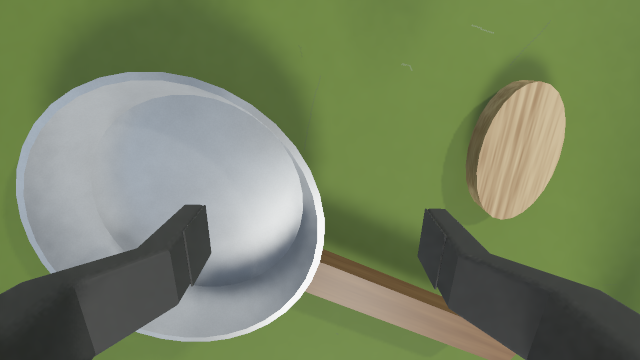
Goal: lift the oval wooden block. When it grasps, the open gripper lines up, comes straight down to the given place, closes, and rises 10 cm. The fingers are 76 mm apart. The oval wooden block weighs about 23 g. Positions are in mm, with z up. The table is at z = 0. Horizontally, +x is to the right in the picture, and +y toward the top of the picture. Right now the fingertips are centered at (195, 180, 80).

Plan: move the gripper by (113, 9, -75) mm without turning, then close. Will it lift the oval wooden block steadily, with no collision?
Yes

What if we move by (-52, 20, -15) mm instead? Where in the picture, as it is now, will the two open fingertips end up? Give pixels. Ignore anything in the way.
(76, 163) and (277, 167)

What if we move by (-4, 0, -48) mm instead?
(232, 181) and (383, 184)

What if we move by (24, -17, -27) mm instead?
(285, 231) and (449, 234)

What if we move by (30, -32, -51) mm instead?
(301, 233) and (439, 235)

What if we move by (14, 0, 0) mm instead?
(247, 229) and (459, 232)

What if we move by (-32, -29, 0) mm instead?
(136, 294) and (331, 297)

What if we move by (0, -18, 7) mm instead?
(208, 283) and (421, 286)

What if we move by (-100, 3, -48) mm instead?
(39, 176) and (192, 179)
